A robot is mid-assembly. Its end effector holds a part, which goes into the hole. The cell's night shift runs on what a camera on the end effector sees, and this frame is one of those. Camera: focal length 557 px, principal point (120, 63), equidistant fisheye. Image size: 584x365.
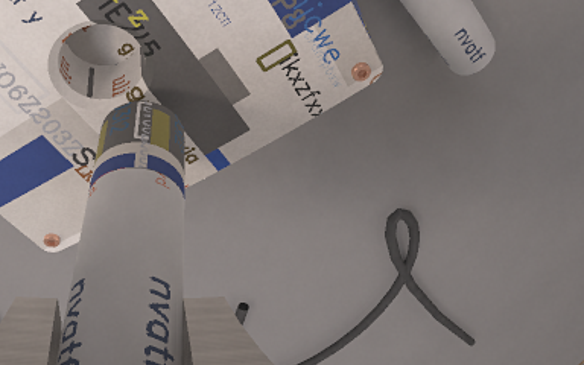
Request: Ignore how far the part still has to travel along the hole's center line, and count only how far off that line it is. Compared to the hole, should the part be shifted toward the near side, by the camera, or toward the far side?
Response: Toward the near side, 13.3 mm.
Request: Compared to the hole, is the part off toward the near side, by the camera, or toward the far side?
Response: Toward the far side, 13.3 mm.
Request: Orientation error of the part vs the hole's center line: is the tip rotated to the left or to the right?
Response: right
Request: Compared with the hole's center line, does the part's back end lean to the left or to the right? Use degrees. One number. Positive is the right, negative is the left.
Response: -5
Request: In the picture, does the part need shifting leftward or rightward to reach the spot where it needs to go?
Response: It needs shifting leftward.
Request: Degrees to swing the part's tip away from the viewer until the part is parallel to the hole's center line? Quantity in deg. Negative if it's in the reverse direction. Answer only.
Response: 0
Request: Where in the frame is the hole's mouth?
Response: (101, 67)
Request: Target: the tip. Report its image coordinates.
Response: (142, 134)
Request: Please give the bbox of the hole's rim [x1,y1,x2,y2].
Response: [57, 28, 145, 104]
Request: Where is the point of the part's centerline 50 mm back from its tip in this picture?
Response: (122, 332)
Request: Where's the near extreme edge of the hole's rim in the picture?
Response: (100, 28)
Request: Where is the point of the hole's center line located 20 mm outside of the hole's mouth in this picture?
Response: (97, 124)
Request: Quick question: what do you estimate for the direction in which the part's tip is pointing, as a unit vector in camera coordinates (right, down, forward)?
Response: [0.09, -0.51, 0.85]
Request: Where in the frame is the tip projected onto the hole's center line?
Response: (100, 83)
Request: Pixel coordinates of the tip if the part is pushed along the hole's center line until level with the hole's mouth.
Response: (141, 117)
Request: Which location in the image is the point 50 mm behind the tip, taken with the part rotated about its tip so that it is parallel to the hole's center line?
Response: (152, 332)
